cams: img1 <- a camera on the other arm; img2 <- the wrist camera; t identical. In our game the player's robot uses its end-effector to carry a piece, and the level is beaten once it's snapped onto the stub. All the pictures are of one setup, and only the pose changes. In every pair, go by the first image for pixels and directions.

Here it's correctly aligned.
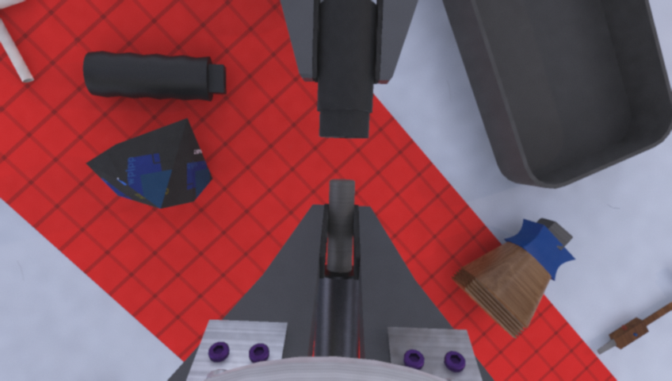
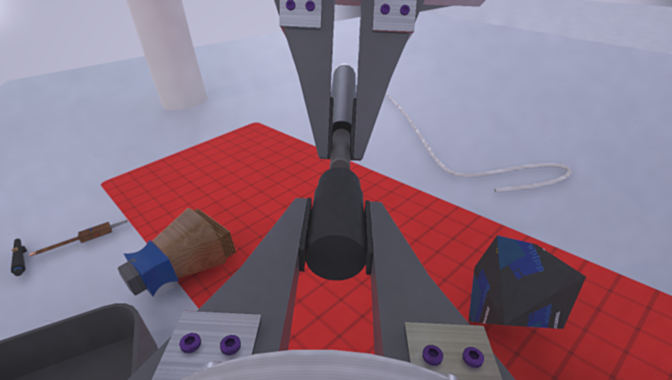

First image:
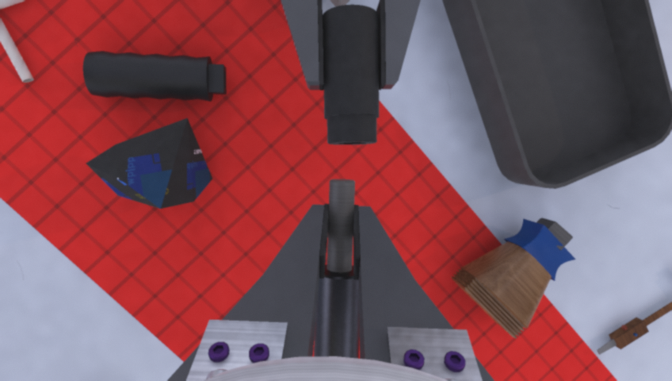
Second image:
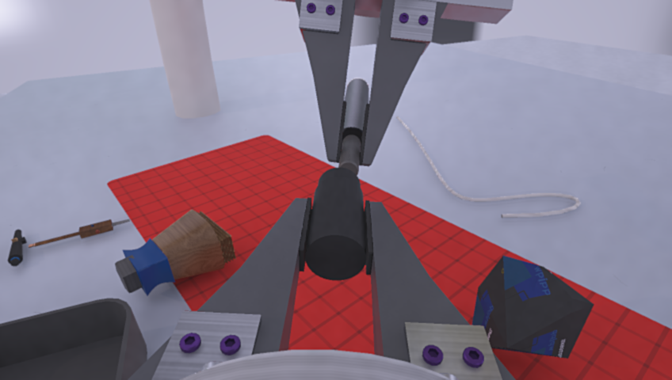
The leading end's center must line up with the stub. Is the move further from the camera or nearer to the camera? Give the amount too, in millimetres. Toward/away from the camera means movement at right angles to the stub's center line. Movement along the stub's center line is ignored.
0.7 mm nearer

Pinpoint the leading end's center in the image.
(352, 143)

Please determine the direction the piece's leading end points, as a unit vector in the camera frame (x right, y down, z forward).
[0.02, 1.00, 0.05]

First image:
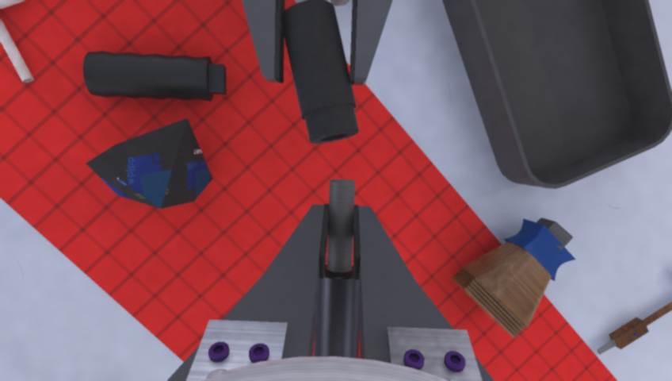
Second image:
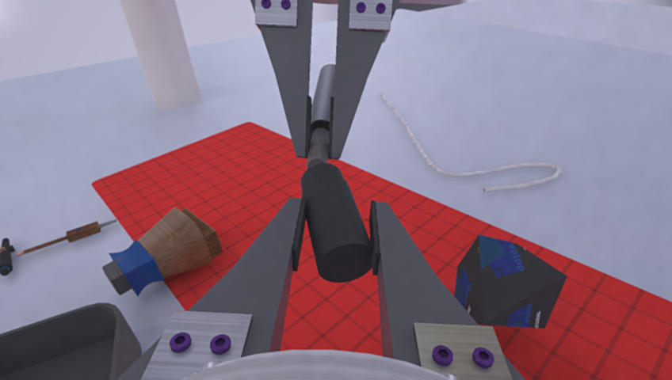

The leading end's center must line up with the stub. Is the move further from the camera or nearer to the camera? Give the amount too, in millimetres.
2.0 mm further

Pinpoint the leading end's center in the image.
(334, 137)

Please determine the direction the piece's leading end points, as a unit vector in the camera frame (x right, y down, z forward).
[0.22, 0.98, -0.02]
